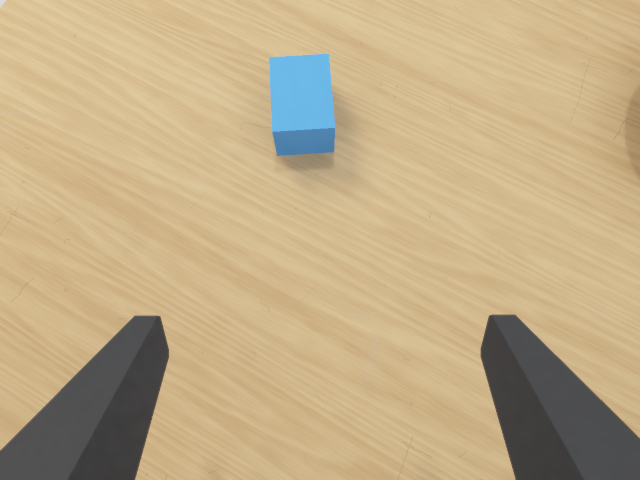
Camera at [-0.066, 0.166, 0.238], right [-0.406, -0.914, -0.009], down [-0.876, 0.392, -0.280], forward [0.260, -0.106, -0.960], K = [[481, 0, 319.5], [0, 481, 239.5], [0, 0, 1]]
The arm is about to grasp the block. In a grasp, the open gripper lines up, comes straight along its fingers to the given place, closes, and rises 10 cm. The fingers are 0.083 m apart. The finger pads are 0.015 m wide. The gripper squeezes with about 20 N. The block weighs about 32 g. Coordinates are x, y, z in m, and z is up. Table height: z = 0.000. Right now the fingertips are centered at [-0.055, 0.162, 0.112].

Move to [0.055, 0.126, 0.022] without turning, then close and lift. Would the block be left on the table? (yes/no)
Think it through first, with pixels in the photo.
Open fingertips: [217, 120] and [381, 119]
Their height above the table: 0.022 m
Way in: clear.
The fingers overlap it by 0.009 m from their tips.
Width at the pads: 0.031 m
Once gripped, the pads press on it head-on.
Weight: about 32 g
Center of mass: [302, 106]
The pads can hold that.
Answer: no
